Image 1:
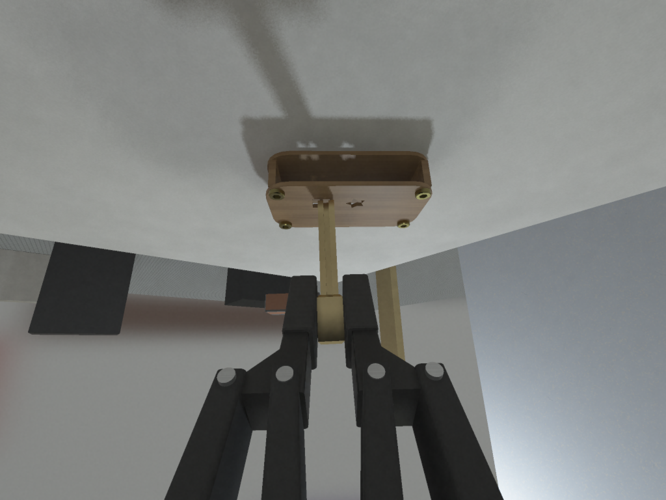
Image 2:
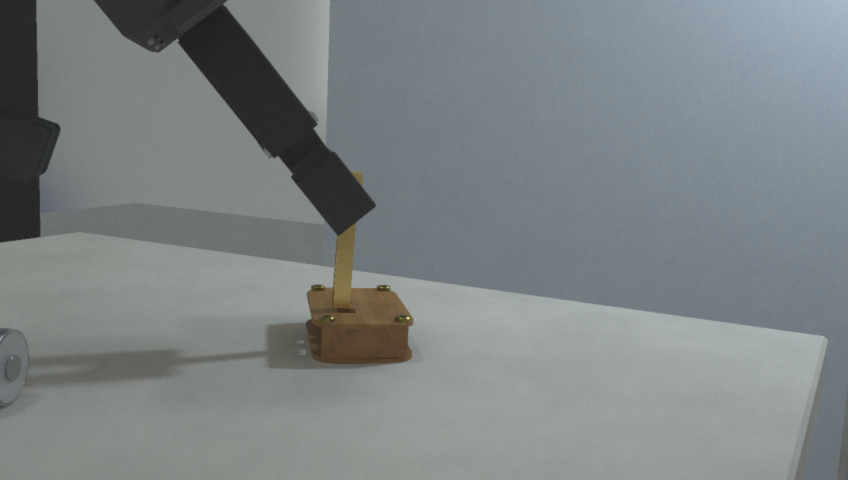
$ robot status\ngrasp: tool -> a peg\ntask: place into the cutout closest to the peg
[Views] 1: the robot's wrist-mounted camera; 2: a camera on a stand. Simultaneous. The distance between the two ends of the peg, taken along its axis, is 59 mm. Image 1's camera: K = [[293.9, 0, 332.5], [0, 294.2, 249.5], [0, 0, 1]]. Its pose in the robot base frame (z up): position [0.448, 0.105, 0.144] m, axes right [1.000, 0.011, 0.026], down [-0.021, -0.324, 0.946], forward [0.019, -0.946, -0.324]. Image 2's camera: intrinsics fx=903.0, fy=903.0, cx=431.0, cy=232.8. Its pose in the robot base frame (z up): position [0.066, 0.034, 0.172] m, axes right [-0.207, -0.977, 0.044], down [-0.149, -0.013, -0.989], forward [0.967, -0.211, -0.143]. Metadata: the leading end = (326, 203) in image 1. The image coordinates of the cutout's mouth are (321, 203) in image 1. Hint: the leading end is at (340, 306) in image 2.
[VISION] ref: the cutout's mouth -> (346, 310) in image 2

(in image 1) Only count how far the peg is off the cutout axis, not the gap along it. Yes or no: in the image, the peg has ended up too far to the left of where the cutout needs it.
No

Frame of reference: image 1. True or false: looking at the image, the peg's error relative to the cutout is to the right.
True

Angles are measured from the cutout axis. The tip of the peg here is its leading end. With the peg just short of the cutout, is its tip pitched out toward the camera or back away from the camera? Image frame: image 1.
Out toward the camera

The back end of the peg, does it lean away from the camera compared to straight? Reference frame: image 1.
Yes

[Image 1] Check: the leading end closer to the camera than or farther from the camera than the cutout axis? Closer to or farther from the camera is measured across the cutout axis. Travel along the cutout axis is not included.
Closer

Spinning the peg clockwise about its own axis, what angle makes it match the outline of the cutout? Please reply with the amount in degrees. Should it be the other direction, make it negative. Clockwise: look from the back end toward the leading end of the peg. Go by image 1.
2

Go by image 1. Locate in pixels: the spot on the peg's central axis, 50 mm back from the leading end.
(330, 320)

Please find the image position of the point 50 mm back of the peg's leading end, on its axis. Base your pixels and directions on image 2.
(348, 191)

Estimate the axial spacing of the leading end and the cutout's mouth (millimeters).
1.4 mm

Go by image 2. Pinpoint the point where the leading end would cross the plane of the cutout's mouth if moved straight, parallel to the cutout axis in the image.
(340, 309)

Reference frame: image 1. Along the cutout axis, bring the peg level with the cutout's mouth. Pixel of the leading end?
(325, 200)

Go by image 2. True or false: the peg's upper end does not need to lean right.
true

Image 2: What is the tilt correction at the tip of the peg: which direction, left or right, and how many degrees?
Right, 2°

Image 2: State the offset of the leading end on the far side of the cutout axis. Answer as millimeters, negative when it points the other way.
1.8

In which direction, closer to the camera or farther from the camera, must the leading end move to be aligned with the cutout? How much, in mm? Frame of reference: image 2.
Closer, 1.8 mm
